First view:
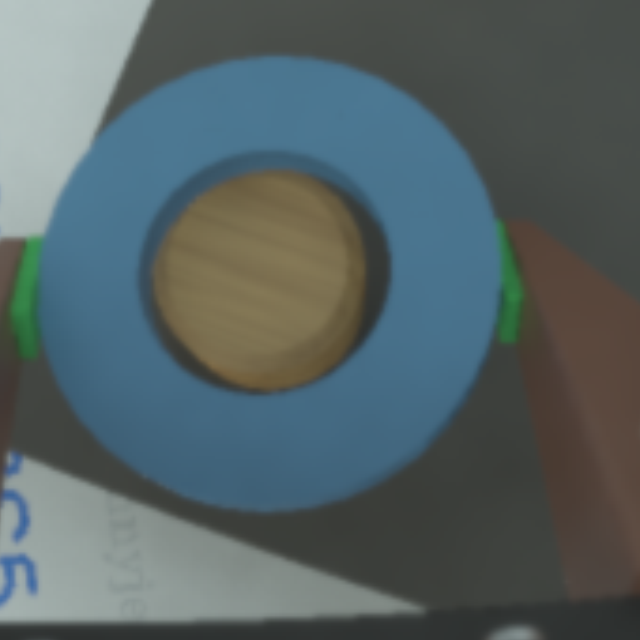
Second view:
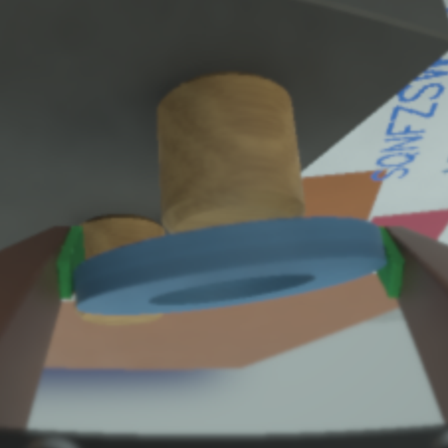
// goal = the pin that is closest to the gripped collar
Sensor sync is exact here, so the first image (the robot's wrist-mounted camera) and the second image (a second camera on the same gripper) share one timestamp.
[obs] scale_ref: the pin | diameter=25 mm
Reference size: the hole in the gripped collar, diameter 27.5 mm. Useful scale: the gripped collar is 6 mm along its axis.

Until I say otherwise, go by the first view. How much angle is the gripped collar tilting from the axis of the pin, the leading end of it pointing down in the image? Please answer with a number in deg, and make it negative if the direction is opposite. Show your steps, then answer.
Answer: Leading end at [270, 284]
10 mm back along its center line: [256, 256]
If it were straight, that would be at [264, 268]
The difference has a component of 11.8 px up in the image
At about 9.52 px/mm, that's 11.8 / 9.52 = 1.2 mm
Its rear end leans asin(1.2 / 10) = 7° that way, so its leading end points down in the image
Answer: 7
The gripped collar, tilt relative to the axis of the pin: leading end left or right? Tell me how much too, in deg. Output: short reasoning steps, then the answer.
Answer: Leading end at [270, 284]
10 mm back along its center line: [256, 256]
If it were straight, that would be at [264, 268]
The difference has a component of 7.3 px left
At about 9.66 px/mm, that's 7.3 / 9.66 = 0.8 mm
Its rear end leans asin(0.8 / 10) = 5° that way, so its leading end points right
Answer: Right, 5 degrees
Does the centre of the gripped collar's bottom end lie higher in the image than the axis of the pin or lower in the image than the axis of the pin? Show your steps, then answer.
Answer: Leading end at [270, 284], pin at [256, 264]
Gap along the axis ≈ 6.0 mm
Pushed straight on, it lands at [274, 293]
Its miss has a component of 28.9 px down in the image
Scale that way ≈ 8.52 px/mm
Offset = 28.9 / 8.52 = 3.4 mm
Answer: Lower
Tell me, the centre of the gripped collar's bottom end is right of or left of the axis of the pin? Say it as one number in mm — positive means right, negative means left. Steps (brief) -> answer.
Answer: Leading end at [270, 284], pin at [256, 264]
Gap along the axis ≈ 6.0 mm
Pushed straight on, it lands at [274, 293]
Its miss has a component of 17.7 px right
Scale that way ≈ 8.63 px/mm
Offset = 17.7 / 8.63 = 2.1 mm
Answer: 2.1
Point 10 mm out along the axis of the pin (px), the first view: [249, 247]
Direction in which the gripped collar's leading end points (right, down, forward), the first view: [0.12, 0.35, 0.93]
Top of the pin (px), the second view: [234, 228]
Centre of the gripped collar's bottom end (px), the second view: [227, 256]
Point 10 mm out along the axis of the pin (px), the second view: [239, 285]
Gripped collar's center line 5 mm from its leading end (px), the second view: [231, 286]
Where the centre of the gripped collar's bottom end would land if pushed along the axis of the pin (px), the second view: [224, 222]
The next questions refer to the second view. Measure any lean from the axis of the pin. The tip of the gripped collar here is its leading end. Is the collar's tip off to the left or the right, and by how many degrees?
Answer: The left, 4°
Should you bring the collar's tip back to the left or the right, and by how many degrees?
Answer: The right, 4°
